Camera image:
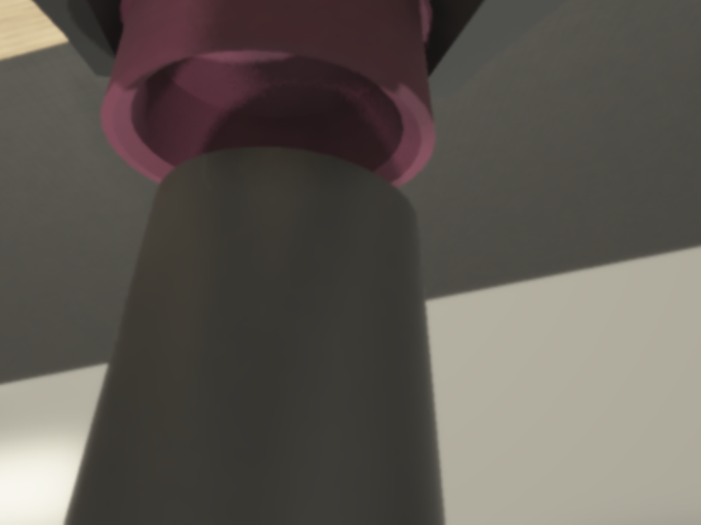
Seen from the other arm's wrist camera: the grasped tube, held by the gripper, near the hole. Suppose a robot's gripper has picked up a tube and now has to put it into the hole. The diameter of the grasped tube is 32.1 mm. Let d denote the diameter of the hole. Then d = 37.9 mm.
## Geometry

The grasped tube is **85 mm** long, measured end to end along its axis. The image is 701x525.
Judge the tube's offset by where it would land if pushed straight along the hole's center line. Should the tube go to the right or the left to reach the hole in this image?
The left
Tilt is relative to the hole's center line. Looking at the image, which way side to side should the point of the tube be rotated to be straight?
Left
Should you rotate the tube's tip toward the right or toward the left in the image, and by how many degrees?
Toward the left, 2°
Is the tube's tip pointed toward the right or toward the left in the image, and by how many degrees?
Toward the right, 2°
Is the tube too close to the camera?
Yes.
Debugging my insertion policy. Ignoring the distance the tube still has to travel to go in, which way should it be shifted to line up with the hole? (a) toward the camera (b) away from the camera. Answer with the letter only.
b
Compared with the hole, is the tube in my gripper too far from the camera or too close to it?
It's too close to the camera.
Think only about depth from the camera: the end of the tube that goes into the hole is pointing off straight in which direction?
Away from the camera
